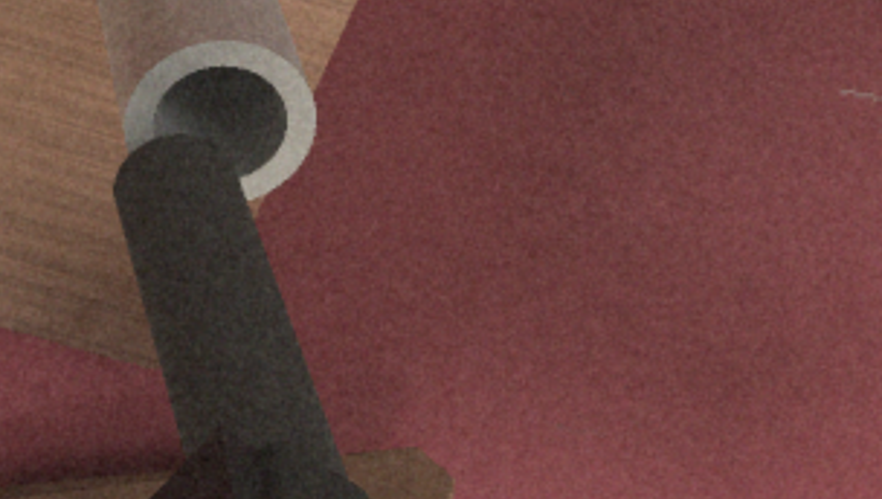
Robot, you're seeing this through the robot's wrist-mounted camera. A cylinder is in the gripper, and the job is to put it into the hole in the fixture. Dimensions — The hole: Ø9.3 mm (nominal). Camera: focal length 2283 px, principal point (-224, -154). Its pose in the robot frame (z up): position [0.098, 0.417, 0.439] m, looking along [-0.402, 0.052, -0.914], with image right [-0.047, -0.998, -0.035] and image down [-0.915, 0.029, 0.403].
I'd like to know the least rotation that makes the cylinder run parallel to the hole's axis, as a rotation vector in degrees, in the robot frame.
[-3, 2, 0]
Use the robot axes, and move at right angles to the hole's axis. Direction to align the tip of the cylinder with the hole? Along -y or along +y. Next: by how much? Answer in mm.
-y, 3.0 mm
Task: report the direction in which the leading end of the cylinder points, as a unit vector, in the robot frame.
[0.04, 0.06, -1.00]
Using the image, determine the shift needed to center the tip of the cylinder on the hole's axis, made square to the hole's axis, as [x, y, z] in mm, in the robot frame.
[4.6, -3.0, 0.0]
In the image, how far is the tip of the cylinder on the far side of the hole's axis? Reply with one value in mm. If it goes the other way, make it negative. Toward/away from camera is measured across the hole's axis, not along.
3.8
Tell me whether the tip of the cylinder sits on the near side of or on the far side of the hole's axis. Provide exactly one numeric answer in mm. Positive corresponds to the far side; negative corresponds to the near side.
3.8
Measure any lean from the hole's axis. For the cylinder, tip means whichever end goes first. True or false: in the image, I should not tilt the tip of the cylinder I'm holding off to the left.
True
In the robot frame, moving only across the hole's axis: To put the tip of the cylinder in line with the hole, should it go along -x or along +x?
+x
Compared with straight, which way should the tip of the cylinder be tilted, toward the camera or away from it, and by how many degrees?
Away from the camera, 3°
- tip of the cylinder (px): (175, 186)
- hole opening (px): (219, 124)
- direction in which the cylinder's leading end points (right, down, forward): [-0.03, -0.44, 0.90]
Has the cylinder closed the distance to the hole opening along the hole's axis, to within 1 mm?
yes
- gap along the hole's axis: 0.5 mm
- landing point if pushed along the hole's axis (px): (174, 182)
